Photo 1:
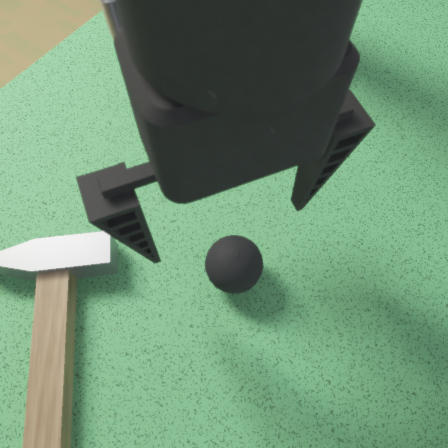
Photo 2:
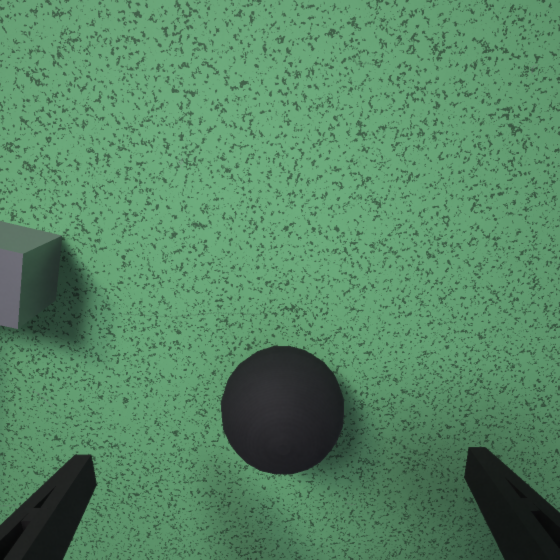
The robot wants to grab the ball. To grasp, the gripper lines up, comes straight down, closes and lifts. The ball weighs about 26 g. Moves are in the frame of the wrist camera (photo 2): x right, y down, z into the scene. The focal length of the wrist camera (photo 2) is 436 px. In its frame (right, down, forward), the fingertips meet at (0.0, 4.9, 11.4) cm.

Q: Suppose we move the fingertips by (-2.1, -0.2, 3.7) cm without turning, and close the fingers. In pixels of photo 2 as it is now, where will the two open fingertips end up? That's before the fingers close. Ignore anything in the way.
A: (79, 417) and (360, 411)

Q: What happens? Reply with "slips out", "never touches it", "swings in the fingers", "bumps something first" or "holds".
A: holds

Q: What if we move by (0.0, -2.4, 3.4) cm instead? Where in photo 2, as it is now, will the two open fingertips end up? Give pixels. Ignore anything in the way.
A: (137, 355) and (423, 350)

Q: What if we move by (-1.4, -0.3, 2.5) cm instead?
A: (85, 424) and (389, 419)
